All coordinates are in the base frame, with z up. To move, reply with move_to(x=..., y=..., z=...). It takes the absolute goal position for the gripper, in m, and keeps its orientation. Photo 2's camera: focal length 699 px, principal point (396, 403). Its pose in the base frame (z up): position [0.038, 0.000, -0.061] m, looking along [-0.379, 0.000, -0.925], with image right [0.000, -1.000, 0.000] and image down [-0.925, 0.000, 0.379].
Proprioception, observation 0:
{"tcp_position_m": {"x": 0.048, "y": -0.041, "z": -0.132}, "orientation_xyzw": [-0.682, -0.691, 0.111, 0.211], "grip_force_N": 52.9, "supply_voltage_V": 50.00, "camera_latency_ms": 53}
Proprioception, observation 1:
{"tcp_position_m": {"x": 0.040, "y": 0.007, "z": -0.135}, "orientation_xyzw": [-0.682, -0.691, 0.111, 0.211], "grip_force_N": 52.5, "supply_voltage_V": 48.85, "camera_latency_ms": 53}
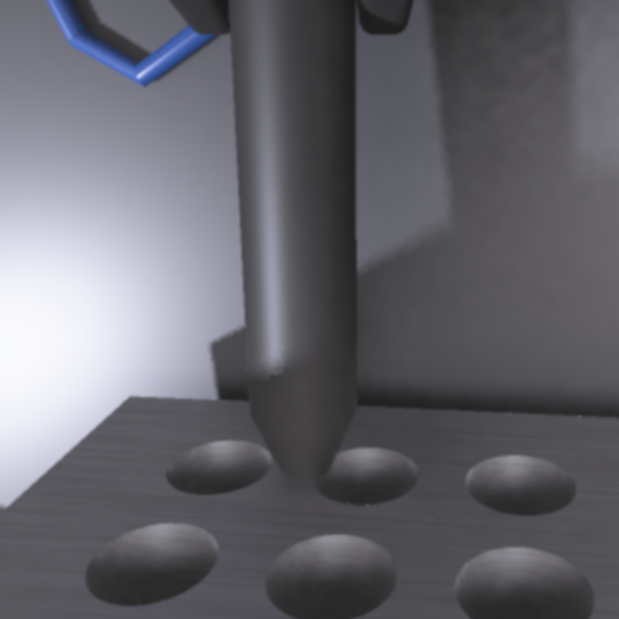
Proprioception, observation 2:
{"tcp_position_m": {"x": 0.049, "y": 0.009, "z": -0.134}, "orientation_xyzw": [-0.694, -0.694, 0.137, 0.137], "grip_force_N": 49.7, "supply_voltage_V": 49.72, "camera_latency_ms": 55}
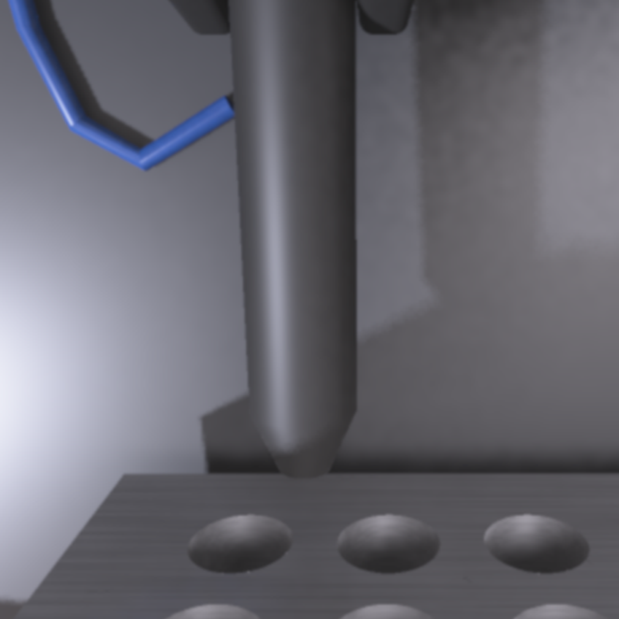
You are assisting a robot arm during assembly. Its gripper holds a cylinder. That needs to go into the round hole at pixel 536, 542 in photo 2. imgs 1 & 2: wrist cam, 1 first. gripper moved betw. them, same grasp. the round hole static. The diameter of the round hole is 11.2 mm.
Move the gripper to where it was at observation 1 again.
move_to(x=0.040, y=0.007, z=-0.135)
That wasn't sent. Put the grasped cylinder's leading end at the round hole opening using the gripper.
move_to(x=0.041, y=-0.016, z=-0.133)
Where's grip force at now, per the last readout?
49.7 N
